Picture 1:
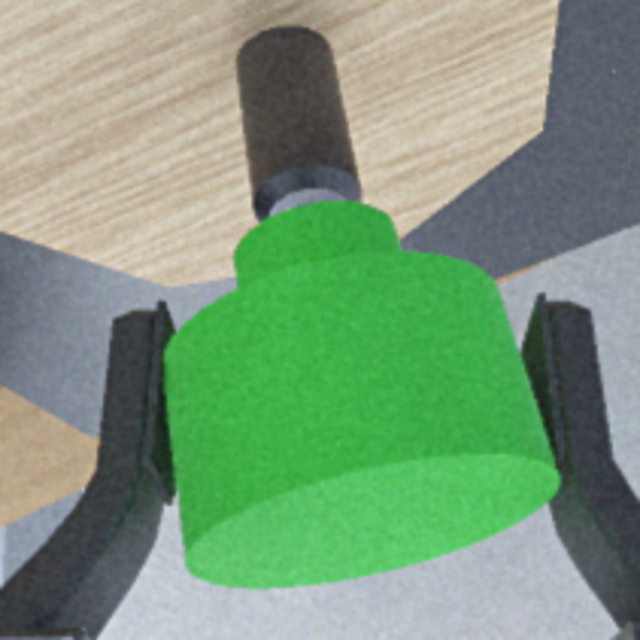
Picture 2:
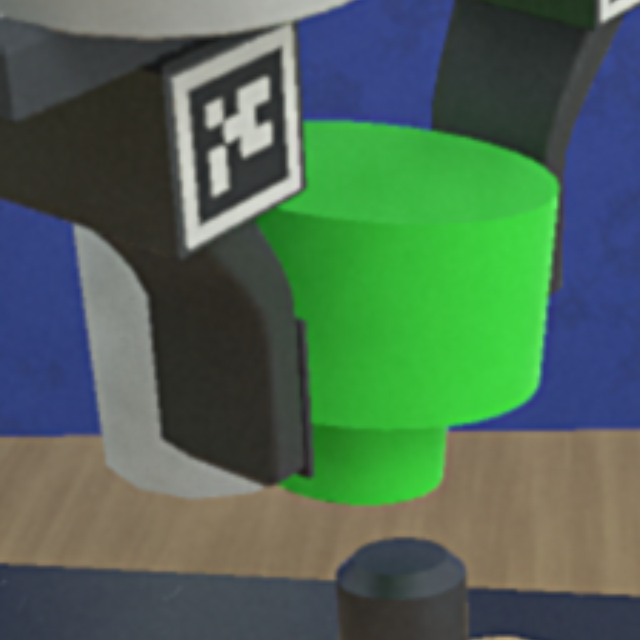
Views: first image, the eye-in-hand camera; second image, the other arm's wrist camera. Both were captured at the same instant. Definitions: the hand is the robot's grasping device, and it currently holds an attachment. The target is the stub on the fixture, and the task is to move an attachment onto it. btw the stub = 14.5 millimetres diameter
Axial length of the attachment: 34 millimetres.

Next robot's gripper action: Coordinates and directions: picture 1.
Tilt the attachment's rear end 2.4° to the left and 6.3° toward the viewer, pivoting on its leading end. Shift the attachment 5.8 mm away from the viewer. Then slide it straight on.
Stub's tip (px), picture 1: [309, 214]
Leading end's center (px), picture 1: [314, 245]
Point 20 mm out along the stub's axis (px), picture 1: [332, 350]
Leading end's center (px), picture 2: [351, 470]
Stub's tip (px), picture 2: [400, 555]
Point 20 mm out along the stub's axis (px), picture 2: [391, 382]
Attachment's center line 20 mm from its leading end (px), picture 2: [363, 295]
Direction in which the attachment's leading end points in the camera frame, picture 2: [-0.10, 0.89, 0.44]
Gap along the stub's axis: 9.0 mm
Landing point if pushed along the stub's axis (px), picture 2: [356, 546]
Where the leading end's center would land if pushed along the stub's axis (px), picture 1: [305, 186]

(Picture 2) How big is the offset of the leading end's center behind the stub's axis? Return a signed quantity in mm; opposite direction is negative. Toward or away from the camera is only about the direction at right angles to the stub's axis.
+3.4
